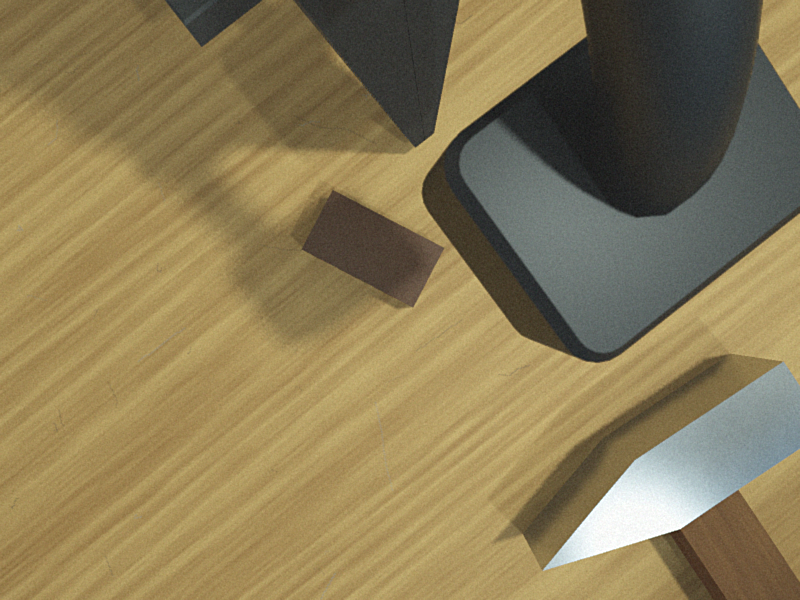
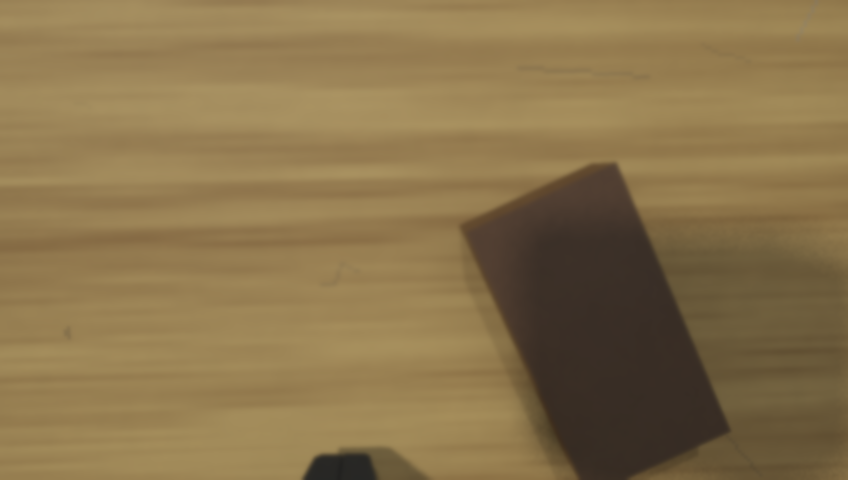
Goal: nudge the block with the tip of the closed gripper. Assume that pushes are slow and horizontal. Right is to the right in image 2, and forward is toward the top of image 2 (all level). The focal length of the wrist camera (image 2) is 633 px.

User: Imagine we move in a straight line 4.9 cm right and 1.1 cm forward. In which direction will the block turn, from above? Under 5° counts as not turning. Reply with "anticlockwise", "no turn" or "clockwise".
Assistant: anticlockwise
